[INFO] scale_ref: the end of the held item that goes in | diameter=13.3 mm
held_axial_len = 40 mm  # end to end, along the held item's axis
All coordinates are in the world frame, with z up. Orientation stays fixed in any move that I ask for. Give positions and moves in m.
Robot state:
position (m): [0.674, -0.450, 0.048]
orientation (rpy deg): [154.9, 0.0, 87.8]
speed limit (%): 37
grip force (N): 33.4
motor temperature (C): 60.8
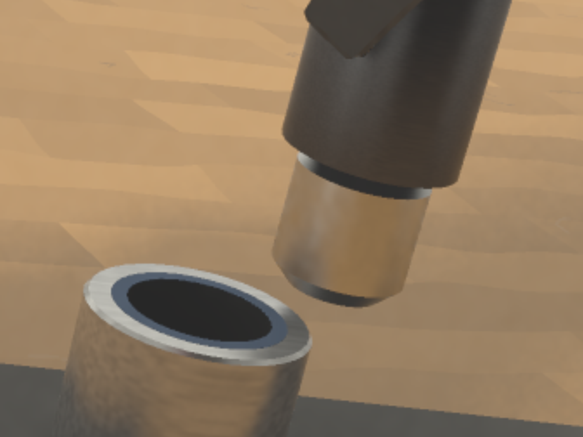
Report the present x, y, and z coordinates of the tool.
[0.674, -0.450, 0.048]
